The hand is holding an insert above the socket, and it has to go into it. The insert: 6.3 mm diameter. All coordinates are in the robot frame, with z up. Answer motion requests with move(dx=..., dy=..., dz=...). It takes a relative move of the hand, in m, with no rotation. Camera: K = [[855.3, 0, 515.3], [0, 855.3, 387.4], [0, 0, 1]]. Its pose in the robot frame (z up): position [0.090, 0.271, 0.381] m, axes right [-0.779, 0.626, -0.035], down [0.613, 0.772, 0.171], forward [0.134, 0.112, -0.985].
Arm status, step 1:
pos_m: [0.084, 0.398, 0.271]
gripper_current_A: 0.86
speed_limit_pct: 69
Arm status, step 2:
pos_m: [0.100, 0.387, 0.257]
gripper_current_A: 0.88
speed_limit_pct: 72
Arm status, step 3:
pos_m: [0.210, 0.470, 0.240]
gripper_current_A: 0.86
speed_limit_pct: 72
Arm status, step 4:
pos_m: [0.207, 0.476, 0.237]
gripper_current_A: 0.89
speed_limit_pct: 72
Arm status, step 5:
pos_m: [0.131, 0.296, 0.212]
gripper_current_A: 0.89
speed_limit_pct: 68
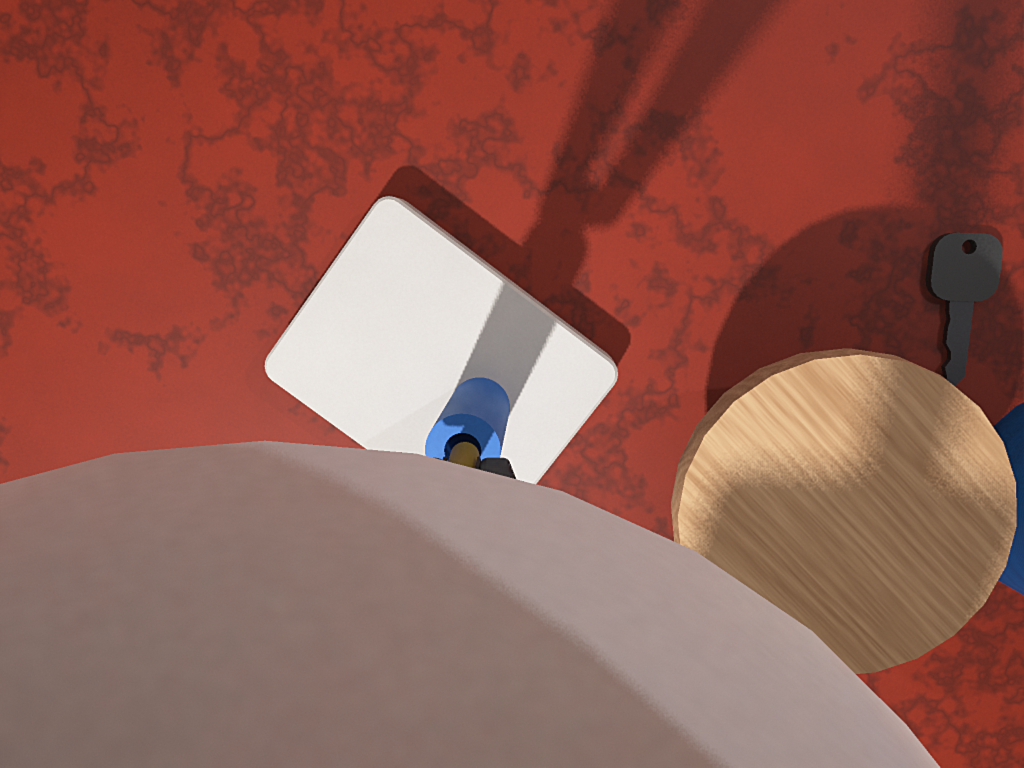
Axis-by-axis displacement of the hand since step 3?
[-0.079, -0.174, -0.028]
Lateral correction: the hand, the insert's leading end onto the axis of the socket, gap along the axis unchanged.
move(dx=0.000, dy=-0.001, dz=0.000)
